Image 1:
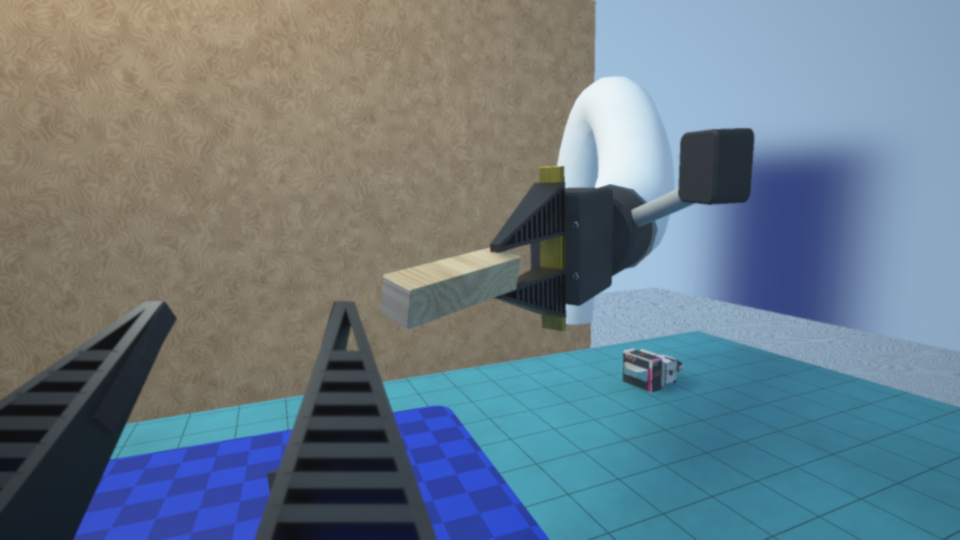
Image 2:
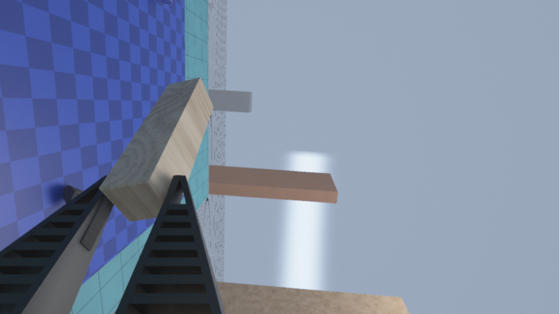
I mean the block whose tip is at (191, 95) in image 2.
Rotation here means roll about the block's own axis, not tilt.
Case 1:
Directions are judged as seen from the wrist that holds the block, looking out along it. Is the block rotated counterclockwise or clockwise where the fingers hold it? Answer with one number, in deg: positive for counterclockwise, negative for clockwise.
13.2

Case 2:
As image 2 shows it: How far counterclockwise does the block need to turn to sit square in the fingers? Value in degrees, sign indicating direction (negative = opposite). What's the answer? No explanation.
-13.2

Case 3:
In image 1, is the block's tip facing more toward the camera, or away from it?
Toward

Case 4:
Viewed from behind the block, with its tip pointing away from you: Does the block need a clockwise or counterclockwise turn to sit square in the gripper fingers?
Clockwise

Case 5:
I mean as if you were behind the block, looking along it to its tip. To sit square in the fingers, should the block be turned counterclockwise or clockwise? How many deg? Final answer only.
Clockwise, 13.2°
